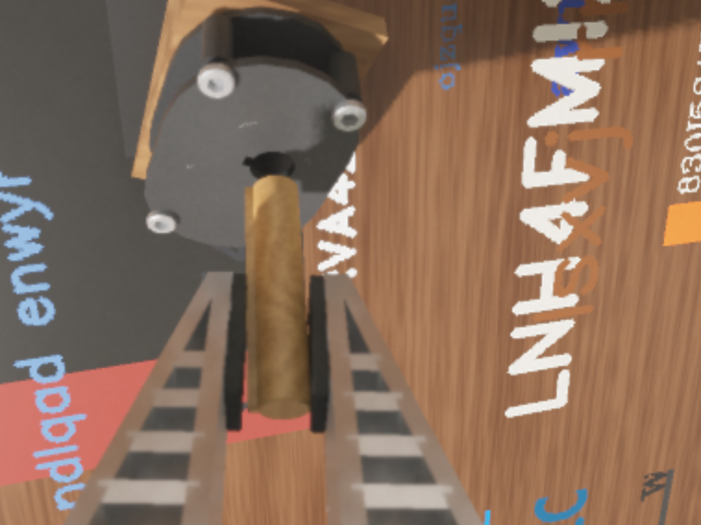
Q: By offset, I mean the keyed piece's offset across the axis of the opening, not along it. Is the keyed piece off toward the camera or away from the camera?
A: toward the camera
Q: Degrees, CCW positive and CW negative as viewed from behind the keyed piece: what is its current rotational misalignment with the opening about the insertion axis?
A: 20°
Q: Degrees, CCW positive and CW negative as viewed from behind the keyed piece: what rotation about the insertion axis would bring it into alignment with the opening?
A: -20°
